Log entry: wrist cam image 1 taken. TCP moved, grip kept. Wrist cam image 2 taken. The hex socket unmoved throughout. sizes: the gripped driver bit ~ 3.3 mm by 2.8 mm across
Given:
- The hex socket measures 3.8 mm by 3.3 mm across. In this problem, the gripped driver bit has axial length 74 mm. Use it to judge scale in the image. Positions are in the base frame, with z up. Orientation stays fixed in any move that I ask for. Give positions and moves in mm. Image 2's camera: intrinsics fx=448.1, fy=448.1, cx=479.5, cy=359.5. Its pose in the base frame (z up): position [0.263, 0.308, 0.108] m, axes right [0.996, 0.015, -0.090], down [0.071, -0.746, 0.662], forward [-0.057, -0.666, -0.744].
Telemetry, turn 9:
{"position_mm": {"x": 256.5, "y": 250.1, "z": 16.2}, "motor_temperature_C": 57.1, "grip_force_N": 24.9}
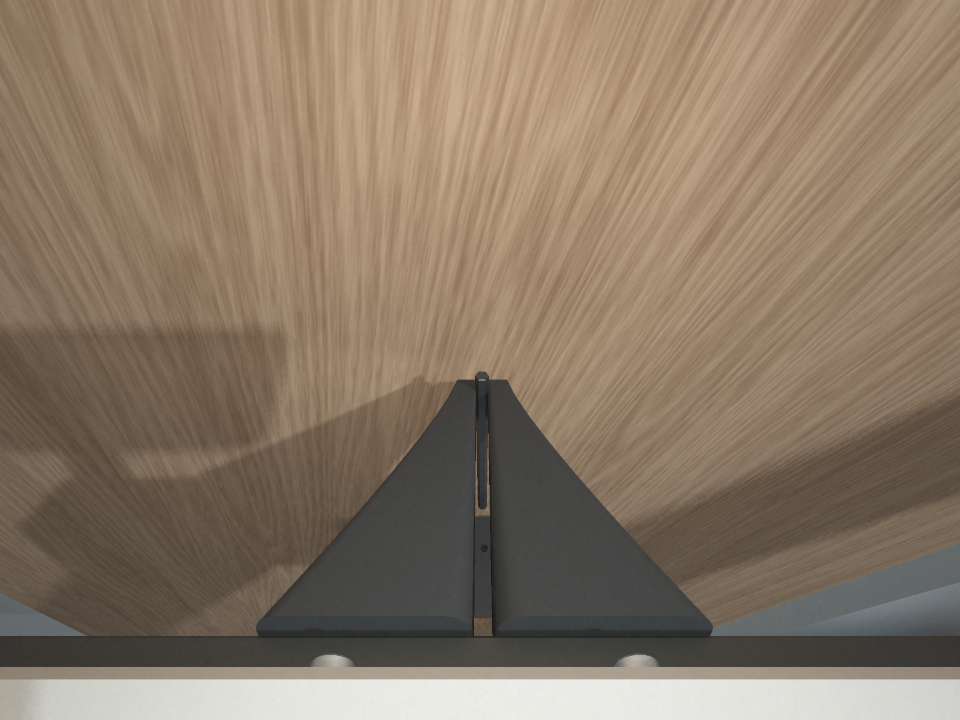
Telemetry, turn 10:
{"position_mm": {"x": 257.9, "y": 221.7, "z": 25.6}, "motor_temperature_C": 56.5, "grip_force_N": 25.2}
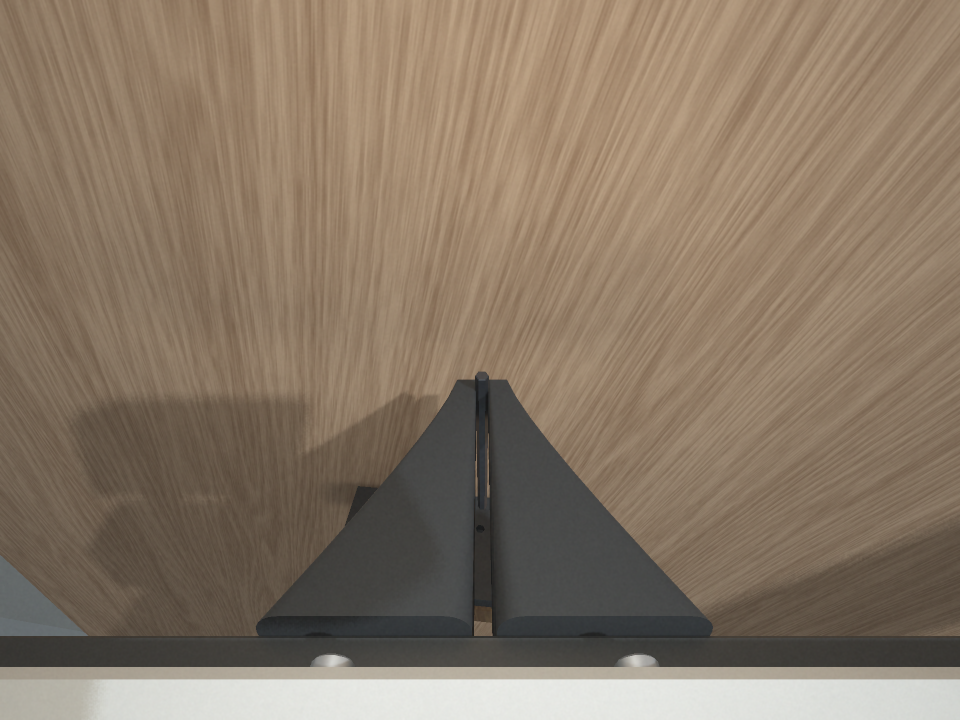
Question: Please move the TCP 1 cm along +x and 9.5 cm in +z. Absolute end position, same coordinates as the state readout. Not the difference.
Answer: {"x": 267.9, "y": 221.7, "z": 120.6}
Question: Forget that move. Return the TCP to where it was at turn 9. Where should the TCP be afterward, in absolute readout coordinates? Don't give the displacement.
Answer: {"x": 256.5, "y": 250.1, "z": 16.2}
